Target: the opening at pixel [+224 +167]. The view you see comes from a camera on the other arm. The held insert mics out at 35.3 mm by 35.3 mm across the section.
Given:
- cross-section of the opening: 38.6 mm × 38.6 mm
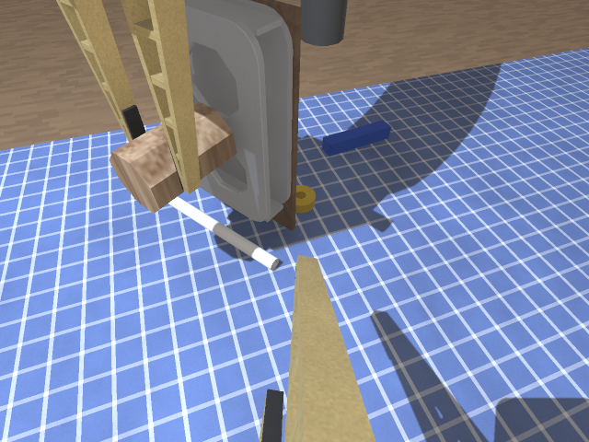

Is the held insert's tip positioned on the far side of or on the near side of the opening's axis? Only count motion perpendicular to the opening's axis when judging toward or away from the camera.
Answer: Near side
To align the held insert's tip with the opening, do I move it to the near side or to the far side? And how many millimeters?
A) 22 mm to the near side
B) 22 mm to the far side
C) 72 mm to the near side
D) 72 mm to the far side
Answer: B
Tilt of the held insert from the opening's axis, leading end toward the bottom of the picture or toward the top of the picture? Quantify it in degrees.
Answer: Up, 1°
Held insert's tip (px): (214, 132)
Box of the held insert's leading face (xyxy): [192, 103, 236, 159]
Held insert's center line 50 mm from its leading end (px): (143, 178)
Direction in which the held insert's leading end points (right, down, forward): [0.62, -0.59, 0.51]
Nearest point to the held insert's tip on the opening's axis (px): (219, 170)
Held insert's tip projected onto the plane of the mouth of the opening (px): (218, 129)
